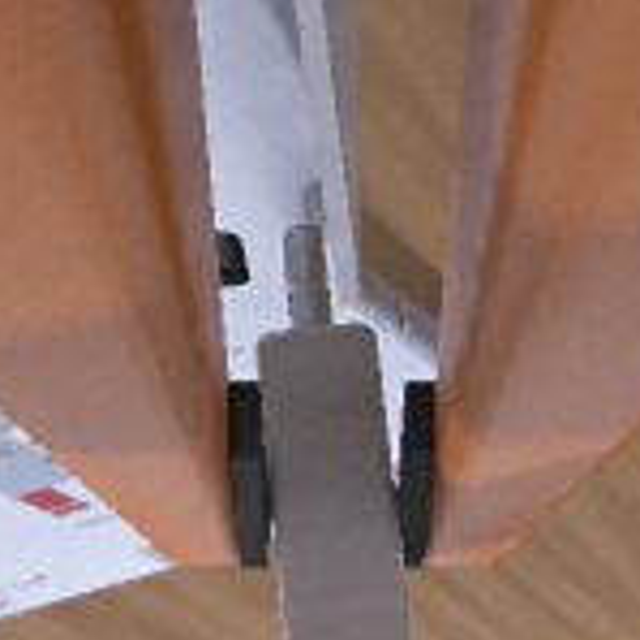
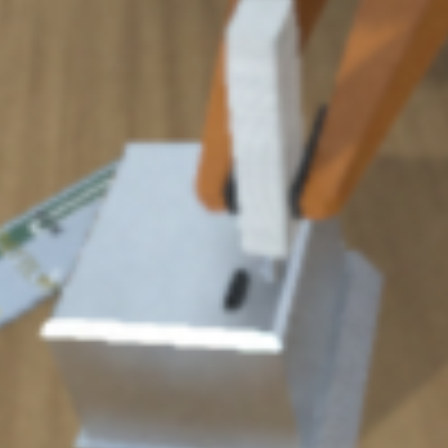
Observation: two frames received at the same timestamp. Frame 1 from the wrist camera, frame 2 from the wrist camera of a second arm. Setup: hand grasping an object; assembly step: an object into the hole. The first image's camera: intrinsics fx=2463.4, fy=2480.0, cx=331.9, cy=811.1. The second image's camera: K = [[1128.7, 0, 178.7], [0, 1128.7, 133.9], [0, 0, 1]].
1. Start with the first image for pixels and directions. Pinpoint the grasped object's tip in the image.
[303, 250]

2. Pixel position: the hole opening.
[221, 259]

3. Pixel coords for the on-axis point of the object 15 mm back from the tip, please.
[329, 481]

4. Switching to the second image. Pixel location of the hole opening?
[237, 290]

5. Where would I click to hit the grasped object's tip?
[276, 263]

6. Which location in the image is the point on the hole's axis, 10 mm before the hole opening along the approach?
[225, 243]

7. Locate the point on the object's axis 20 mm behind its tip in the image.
[270, 168]

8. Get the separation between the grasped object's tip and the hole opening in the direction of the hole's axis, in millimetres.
1.5

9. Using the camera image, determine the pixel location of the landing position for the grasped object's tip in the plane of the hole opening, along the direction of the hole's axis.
[277, 270]

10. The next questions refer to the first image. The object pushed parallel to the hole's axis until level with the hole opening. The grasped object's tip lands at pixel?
[303, 227]

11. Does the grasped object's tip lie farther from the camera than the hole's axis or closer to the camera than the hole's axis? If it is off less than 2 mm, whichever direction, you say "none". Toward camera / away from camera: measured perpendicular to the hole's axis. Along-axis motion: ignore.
closer

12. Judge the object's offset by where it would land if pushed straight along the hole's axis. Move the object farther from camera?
Yes

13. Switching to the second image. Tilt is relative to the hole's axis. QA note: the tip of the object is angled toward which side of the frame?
Left

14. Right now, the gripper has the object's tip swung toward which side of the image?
Left
